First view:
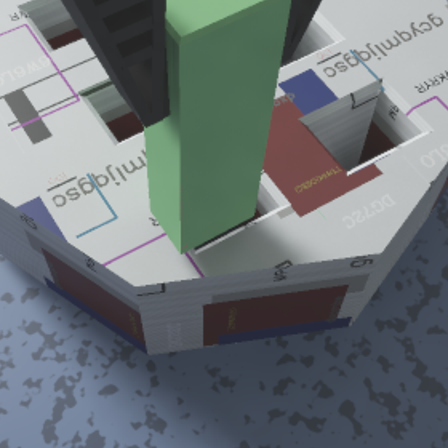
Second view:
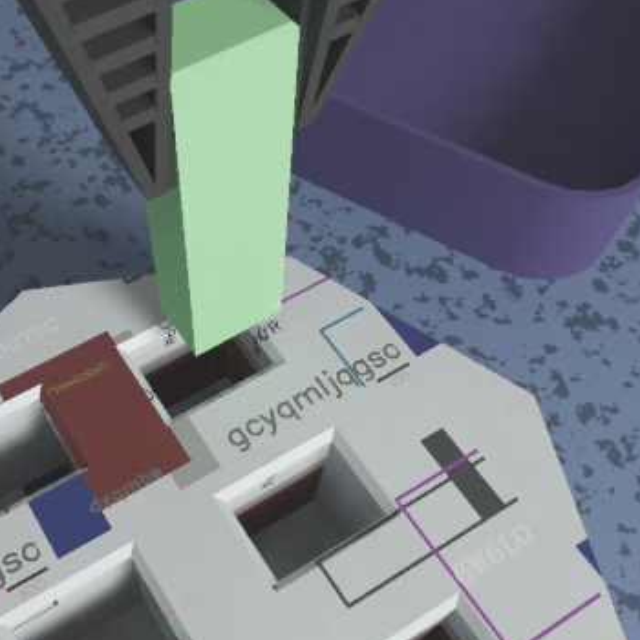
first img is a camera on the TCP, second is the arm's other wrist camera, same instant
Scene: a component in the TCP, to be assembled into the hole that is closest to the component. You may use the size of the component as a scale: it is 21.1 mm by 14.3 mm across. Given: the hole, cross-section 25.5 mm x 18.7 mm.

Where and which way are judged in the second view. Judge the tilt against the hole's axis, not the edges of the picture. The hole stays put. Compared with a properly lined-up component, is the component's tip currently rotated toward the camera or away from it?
The tip is rotated 3° toward the camera.
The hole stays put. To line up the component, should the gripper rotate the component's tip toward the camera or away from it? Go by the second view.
Rotate the tip 3° away from the camera.
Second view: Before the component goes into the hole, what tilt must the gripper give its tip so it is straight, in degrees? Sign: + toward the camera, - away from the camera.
-3°
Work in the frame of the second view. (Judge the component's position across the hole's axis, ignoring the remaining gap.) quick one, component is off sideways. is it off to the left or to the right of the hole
to the right
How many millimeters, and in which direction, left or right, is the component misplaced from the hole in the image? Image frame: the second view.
4.4 mm, right
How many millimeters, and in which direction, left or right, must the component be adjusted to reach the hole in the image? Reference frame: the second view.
4.4 mm, left
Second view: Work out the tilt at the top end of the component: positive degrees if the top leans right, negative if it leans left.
-2°
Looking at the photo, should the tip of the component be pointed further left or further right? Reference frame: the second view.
It should be pointed further left.
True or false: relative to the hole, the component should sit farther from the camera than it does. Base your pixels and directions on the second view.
False
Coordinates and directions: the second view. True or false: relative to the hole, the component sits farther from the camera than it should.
True
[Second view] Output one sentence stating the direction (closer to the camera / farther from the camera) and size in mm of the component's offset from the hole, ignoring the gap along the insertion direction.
The component is 7.9 mm farther from the camera.
